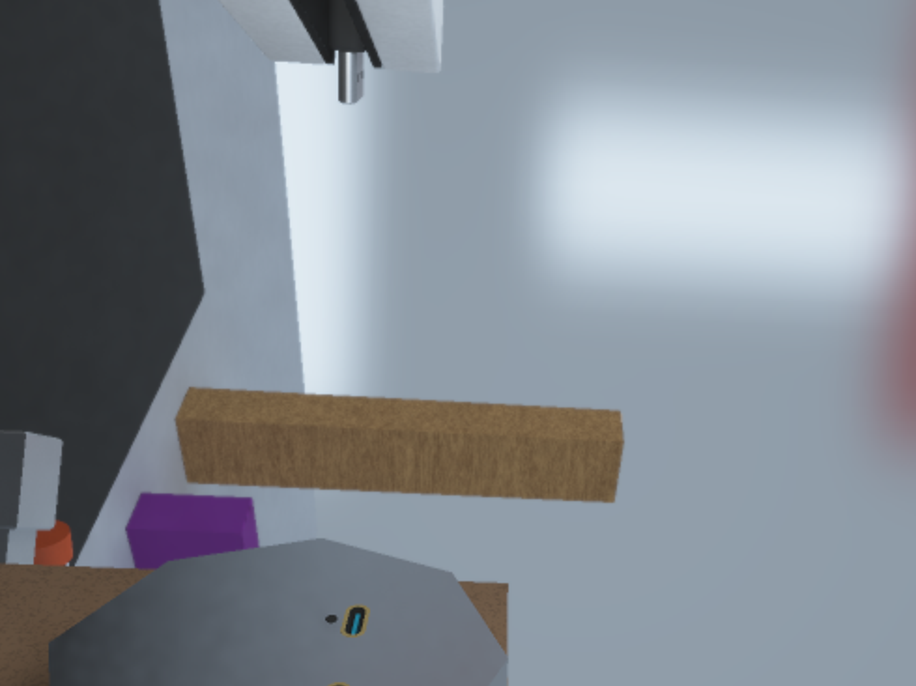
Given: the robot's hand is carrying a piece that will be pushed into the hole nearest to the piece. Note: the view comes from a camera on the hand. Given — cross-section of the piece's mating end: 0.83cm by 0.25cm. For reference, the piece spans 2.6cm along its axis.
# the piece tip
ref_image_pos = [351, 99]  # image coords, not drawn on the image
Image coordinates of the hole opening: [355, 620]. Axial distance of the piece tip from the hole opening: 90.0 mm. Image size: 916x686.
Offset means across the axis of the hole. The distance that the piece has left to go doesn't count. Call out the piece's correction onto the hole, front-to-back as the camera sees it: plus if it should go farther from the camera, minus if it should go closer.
+4 mm
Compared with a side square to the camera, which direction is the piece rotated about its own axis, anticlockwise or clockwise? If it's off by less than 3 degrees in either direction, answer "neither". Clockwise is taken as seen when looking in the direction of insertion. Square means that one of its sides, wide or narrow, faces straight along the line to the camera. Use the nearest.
clockwise
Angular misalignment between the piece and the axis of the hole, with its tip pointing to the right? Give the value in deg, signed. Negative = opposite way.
-1
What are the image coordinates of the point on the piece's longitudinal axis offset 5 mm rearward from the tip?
[351, 62]
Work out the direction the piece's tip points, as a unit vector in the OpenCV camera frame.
[-0.10, 0.90, 0.43]
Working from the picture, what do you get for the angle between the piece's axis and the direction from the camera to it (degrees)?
81
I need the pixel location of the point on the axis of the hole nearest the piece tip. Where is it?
[353, 97]
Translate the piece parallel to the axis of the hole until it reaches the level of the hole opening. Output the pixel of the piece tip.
[354, 632]
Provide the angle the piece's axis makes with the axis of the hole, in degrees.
3
